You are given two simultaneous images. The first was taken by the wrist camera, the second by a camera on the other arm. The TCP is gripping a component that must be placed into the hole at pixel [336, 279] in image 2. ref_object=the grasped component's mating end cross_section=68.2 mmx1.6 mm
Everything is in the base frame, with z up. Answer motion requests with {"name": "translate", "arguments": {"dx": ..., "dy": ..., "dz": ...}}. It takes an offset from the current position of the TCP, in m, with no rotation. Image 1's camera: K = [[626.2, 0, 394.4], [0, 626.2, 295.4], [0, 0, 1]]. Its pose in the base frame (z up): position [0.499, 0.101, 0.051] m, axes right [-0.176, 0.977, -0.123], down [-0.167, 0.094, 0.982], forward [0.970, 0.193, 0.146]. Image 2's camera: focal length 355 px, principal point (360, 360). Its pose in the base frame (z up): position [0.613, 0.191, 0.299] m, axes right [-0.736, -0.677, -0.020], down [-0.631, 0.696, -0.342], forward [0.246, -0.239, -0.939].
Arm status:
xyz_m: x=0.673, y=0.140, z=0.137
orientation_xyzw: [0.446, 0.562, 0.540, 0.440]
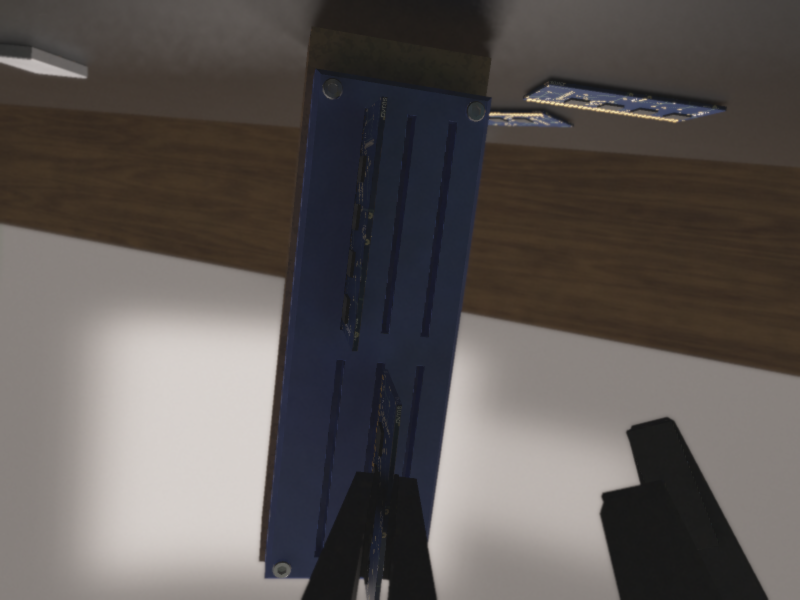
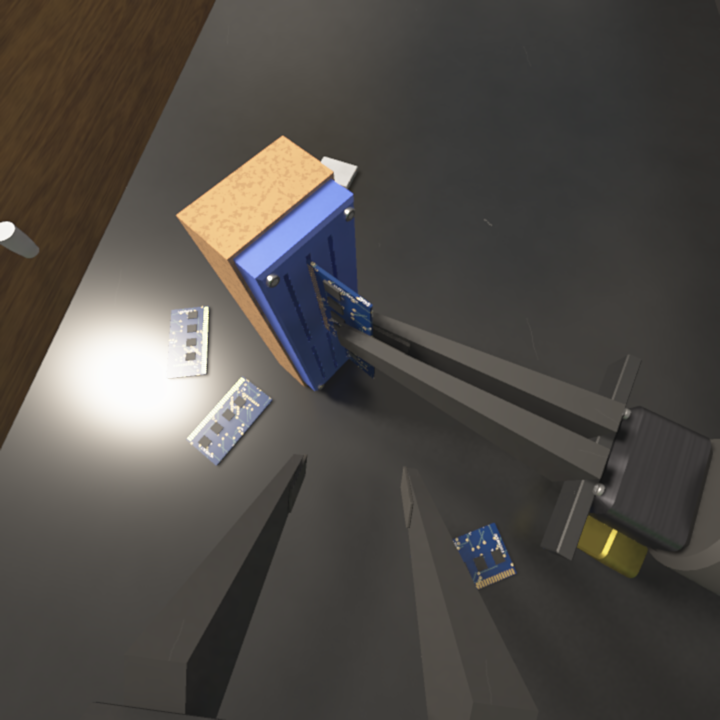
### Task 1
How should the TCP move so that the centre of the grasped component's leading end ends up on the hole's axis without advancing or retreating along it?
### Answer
{"name": "translate", "arguments": {"dx": 0.000, "dy": -0.015, "dz": -0.001}}
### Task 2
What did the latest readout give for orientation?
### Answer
[0.446, 0.562, 0.540, 0.440]
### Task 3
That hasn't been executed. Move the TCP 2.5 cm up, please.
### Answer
{"name": "translate", "arguments": {"dx": 0.000, "dy": 0.000, "dz": 0.025}}
